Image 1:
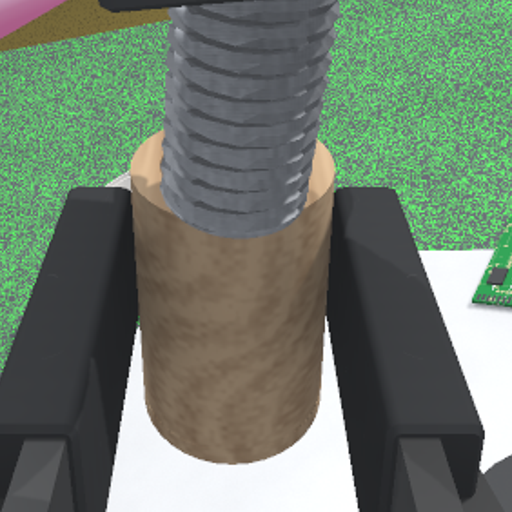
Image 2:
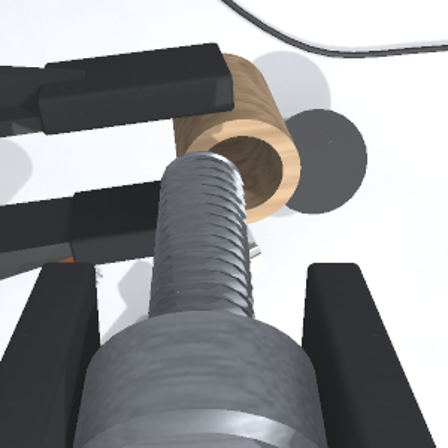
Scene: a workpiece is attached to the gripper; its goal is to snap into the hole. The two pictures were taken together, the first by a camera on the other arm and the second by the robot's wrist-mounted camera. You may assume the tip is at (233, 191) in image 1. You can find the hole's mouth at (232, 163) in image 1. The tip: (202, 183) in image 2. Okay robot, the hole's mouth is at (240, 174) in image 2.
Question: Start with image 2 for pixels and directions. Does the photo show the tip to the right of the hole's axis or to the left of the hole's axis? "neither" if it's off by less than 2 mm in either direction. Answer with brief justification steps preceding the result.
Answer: Tip at (202, 183), hole at (240, 174)
Gap along the axis ≈ 1.1 mm
Pushed straight in, it lands at (201, 180)
Its miss has a component of 39.0 px left
Scale that way ≈ 5.2 px/mm
Offset = 39.0 / 5.2 = 7.5 mm
Final answer: left
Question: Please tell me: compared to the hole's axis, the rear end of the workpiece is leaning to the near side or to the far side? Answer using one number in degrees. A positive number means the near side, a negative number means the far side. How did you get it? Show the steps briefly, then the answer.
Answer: If it were straight, the workpiece would be seen about 32° from end-on
It's seen about 37° from end-on
Its rear end leans 37 - 32 = 5° to the far side, so its tip points to the near side
Final answer: -5
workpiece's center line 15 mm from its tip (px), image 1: (247, 70)
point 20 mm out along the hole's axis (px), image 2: (257, 236)
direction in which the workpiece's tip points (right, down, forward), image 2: [-0.01, -0.57, 0.82]
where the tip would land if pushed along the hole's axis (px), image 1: (233, 200)
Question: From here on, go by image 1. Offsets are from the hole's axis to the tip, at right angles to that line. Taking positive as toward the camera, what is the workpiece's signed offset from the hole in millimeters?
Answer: +7.5 mm
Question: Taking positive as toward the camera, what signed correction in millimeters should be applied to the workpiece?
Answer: -7.5 mm
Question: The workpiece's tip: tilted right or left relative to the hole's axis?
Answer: left
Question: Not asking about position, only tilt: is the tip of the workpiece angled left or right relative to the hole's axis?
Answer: left
